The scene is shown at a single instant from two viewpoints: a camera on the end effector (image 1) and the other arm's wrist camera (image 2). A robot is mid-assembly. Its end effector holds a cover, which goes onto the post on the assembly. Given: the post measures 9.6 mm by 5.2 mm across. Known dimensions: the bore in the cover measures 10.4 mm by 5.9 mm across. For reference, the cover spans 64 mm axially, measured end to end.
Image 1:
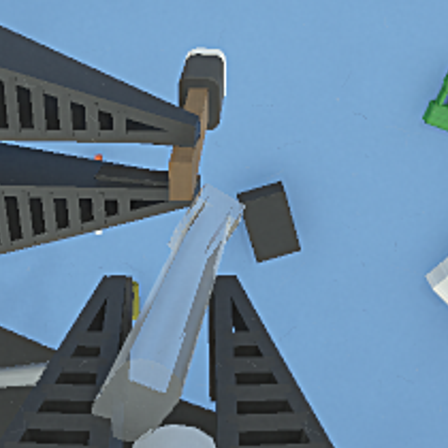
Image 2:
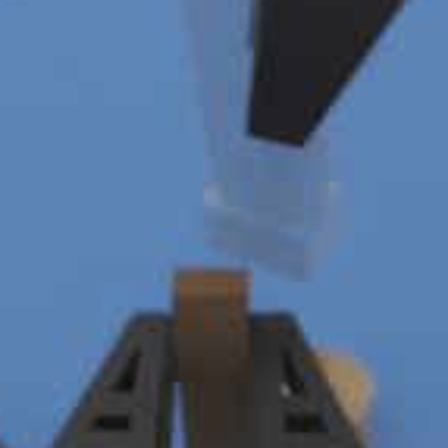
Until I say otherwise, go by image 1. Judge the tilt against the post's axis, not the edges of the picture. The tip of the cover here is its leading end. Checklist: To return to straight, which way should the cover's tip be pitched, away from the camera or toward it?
The tip should be pitched 2° toward the camera.
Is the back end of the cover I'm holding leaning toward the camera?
Yes.
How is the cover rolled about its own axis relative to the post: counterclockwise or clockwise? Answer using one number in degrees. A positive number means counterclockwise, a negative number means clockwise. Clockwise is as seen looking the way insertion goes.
-30
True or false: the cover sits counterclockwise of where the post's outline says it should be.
False.
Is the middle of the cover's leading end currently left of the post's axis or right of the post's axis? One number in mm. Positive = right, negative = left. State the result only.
7.9
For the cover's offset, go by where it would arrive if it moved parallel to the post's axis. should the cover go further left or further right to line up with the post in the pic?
further left
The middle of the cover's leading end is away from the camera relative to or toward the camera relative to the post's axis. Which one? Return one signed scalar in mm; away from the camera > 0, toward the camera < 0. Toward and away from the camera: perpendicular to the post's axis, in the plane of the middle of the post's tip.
6.9
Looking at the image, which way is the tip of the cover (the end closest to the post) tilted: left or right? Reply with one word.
right
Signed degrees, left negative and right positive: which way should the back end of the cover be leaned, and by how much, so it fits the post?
+6°
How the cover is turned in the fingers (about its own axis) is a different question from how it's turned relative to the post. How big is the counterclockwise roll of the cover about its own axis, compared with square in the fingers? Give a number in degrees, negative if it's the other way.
-30
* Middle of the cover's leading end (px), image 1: (209, 217)
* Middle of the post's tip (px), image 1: (180, 181)
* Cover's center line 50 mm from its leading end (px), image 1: (157, 348)
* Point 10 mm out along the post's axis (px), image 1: (175, 203)
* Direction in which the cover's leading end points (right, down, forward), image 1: [0.17, -0.30, 0.94]
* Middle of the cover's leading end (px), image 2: (275, 239)
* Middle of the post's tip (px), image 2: (210, 281)
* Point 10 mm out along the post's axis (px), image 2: (207, 220)
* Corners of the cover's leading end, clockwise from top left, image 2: (245, 197), (344, 231), (307, 285), (205, 247)
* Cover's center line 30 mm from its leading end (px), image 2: (259, 53)
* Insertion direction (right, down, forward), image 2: [0.01, 0.86, 0.51]
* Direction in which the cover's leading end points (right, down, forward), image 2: [0.07, 0.80, 0.60]
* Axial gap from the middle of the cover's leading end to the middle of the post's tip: 1.3 mm
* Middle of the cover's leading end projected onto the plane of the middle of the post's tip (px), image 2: (275, 247)
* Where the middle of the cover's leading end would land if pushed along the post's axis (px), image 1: (210, 214)
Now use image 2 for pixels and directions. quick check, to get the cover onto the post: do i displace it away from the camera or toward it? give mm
toward the camera, 6.4 mm
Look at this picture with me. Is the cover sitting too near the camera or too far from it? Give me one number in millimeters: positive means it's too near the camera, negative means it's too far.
-6.4 mm
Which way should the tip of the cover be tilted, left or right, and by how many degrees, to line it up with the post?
Left, 4 degrees
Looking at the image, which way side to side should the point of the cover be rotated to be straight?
Left
